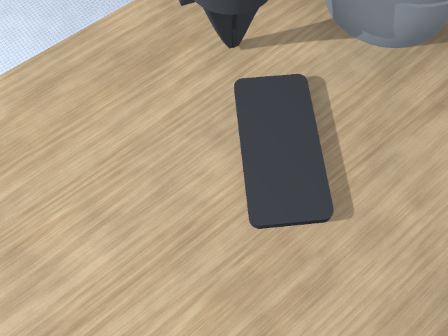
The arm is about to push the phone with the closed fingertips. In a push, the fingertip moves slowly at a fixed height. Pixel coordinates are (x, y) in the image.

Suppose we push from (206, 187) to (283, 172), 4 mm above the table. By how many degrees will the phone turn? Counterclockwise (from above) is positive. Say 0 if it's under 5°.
23
